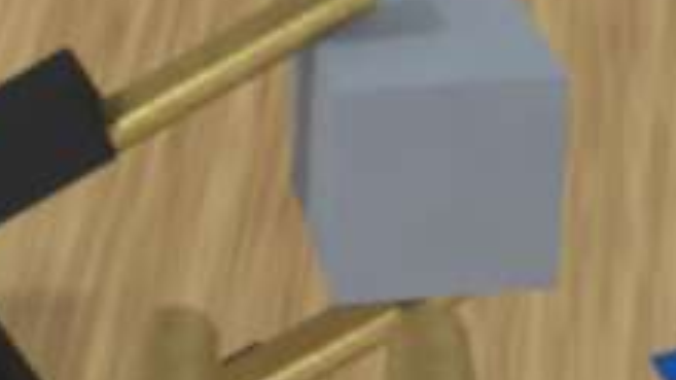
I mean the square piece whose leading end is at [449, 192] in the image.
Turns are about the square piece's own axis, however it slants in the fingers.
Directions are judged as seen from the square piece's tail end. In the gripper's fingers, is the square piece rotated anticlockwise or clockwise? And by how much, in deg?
Anticlockwise, 29°

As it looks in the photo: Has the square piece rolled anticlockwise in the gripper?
No
